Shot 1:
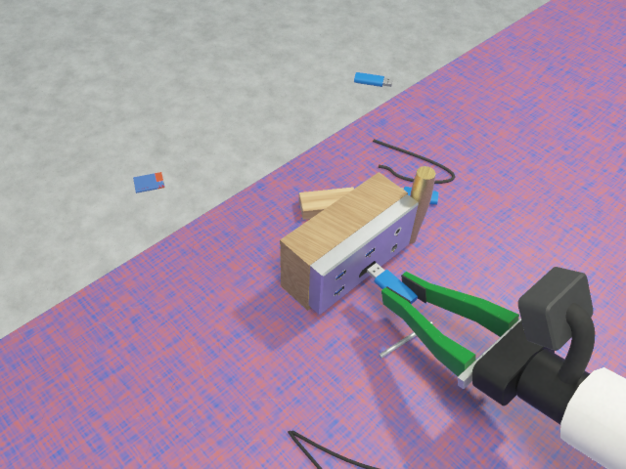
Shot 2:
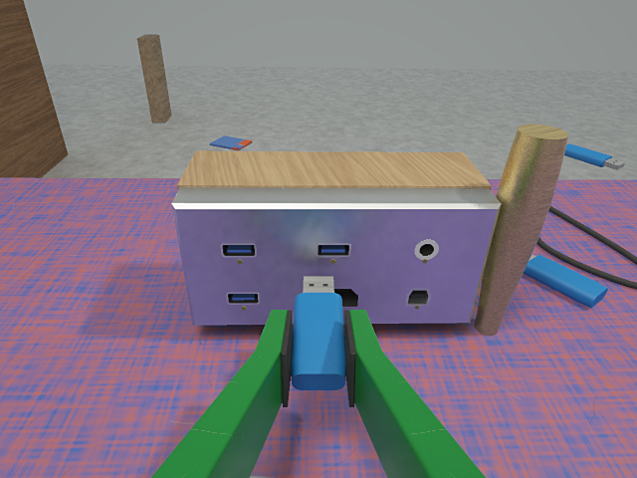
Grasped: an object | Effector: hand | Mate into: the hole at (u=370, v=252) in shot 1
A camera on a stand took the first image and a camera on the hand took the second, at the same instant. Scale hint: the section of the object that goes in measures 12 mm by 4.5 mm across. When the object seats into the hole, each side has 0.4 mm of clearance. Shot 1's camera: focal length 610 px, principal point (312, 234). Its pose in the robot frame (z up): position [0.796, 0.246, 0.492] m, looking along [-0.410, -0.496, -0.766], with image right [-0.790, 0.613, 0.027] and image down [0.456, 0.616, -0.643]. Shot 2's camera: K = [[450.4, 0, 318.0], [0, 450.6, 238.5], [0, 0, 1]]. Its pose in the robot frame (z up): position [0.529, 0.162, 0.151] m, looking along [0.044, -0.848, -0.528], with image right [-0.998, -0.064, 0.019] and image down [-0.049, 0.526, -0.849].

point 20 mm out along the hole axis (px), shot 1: (386, 265)
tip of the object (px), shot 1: (371, 267)
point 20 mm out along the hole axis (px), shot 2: (336, 279)
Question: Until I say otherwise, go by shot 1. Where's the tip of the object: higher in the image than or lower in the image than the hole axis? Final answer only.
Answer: lower
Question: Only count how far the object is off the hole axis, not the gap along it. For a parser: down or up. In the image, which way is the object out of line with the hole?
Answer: down
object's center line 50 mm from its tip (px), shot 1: (411, 302)
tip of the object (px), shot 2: (318, 280)
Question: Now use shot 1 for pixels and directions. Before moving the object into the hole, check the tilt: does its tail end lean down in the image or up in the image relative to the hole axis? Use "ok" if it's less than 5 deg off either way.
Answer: ok
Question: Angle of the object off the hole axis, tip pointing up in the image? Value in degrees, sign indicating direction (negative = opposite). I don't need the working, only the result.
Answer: +2.2
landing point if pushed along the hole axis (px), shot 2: (317, 267)
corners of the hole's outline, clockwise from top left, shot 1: (365, 254), (375, 247), (374, 250), (365, 257)
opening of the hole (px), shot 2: (333, 250)
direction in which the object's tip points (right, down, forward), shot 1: [-0.66, -0.60, 0.45]
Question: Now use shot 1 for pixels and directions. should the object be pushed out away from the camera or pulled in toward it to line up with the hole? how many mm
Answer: pulled in toward the camera, 4.1 mm
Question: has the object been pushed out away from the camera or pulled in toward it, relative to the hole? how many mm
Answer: pushed out away from the camera, 4.1 mm
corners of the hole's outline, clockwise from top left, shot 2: (317, 244), (349, 244), (348, 255), (317, 255)
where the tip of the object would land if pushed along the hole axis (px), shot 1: (364, 261)
